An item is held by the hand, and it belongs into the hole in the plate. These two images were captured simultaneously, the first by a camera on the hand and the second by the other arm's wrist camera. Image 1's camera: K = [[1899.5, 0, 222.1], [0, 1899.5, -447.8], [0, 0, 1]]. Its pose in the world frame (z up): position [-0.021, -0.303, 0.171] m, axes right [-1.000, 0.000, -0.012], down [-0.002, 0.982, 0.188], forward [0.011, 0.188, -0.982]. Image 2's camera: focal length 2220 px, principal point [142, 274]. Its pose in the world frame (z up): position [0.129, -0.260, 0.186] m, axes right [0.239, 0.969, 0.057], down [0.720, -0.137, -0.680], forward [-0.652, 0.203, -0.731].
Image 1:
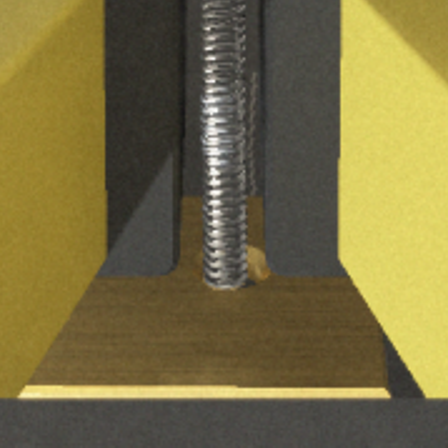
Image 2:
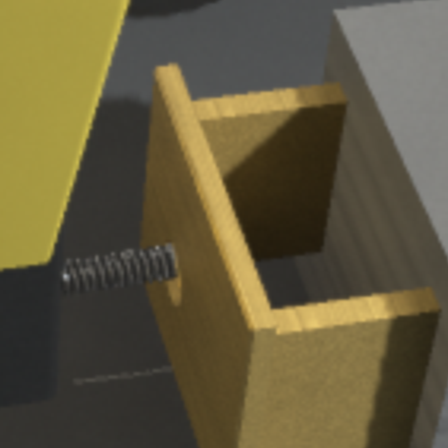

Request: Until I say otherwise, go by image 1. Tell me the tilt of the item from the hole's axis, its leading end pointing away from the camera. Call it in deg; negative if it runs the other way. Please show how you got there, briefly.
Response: If it were straight, the item would be seen about 58° from end-on
It's seen about 60° from end-on
Its back end leans 60 - 58 = 2° farther from the camera, so its leading end points closer to the camera
So: -2

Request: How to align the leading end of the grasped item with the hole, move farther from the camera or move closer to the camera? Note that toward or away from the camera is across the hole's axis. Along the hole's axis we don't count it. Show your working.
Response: Image 1: leading end at [225, 279], hole at [231, 265]
Image 2: leading end at [173, 260], hole at [172, 273]
Let g be the gap along the axis, d the offset away from image 1's camera, and s the offset to the right in image 1
s ≈ -0.6 mm
In image 1 it looks -1.1 mm out along the axis: 0.85 g + 0.52 d = -1.1
In image 2 it looks -1.2 mm across the axis (down is positive): 0.67 d - 0.74 s = -1.2
Solving: g = 0.2 mm, d = -2.5 mm
So: farther
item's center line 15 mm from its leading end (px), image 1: [223, 117]
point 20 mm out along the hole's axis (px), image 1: [231, 54]
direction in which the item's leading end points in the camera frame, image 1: [0.01, 0.99, 0.16]
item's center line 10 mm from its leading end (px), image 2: [79, 276]
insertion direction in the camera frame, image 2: [0.97, -0.14, 0.20]
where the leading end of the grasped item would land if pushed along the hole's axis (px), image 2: [175, 260]
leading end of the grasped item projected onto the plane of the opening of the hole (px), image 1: [225, 281]
